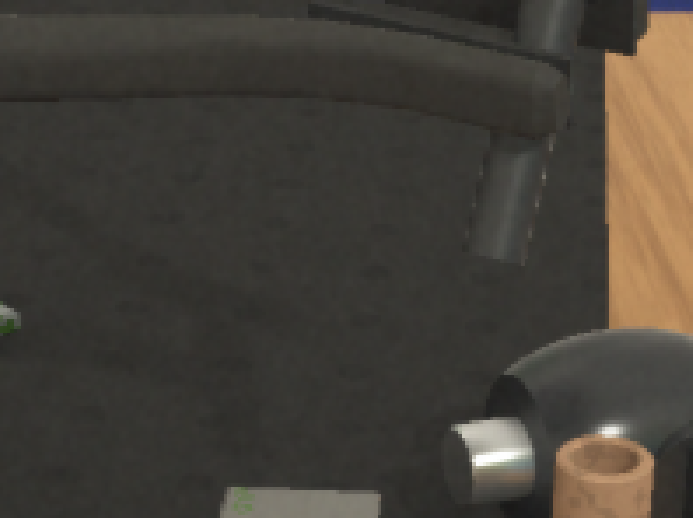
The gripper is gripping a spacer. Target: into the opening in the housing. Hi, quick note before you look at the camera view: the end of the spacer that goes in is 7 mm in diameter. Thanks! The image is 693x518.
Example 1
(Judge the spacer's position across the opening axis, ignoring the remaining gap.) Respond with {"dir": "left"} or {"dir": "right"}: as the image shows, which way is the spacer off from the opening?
{"dir": "left"}
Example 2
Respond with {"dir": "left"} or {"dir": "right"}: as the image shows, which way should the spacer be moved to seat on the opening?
{"dir": "right"}
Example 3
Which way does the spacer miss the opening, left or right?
left
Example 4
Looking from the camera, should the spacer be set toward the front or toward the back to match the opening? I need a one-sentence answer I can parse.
It should be set toward the front.
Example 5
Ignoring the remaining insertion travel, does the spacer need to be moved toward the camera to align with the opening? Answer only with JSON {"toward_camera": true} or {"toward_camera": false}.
{"toward_camera": true}
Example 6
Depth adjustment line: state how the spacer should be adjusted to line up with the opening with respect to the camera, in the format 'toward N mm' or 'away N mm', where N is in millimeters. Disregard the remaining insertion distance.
toward 7.8 mm
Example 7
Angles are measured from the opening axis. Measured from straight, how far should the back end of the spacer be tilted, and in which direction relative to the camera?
24°, toward the camera
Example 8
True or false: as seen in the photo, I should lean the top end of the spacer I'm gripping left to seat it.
True
